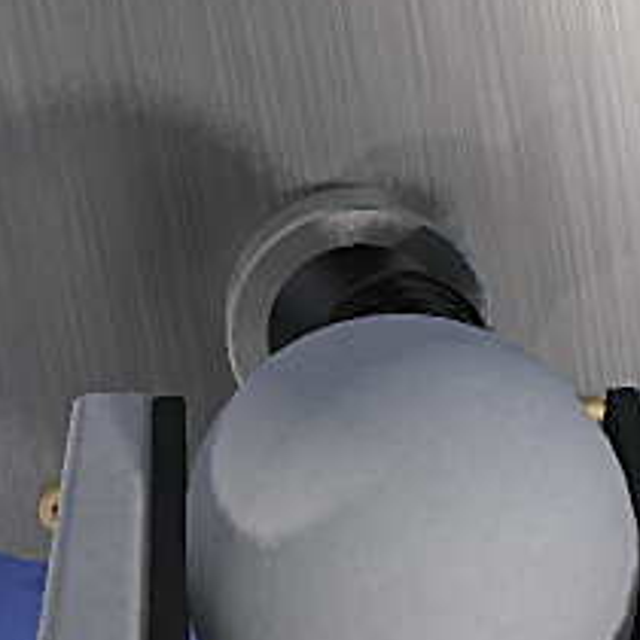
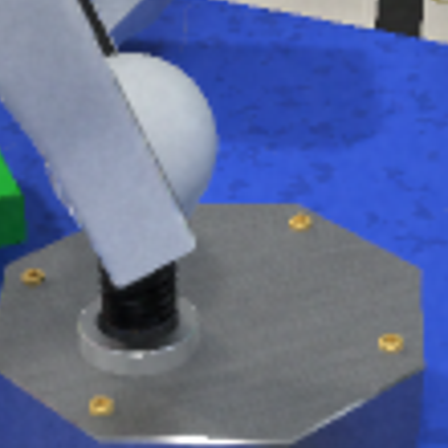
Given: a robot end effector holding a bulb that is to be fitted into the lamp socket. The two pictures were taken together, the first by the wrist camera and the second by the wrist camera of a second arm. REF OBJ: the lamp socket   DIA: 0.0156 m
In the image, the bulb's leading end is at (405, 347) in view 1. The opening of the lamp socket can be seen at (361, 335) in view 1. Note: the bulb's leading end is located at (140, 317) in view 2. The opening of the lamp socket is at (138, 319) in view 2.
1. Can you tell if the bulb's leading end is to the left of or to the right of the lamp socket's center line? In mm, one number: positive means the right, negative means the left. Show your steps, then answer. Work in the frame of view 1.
Leading end at (405, 347), lamp socket at (361, 335)
Gap along the axis ≈ 2.6 mm
Pushed straight in, it lands at (402, 334)
Its miss has a component of 39.6 px to the right
Scale that way ≈ 12.24 px/mm
Offset = 39.6 / 12.24 = 3.2 mm
=> 3.2

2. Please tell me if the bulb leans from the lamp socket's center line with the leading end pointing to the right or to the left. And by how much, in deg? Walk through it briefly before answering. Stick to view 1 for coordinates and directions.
Leading end at (405, 347)
30 mm back along its center line: (407, 536)
If it were straight, that would be at (452, 531)
The difference has a component of 45.0 px to the left
At about 15.35 px/mm, that's 45.0 / 15.35 = 2.9 mm
Its back end leans asin(2.9 / 30) = 6° that way, so its leading end points to the right
=> right, 6°
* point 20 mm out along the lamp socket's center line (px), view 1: (383, 445)
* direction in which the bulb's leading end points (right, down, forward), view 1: [0.11, -0.16, 0.98]
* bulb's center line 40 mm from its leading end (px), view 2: (127, 95)
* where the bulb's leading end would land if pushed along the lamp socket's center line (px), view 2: (140, 329)
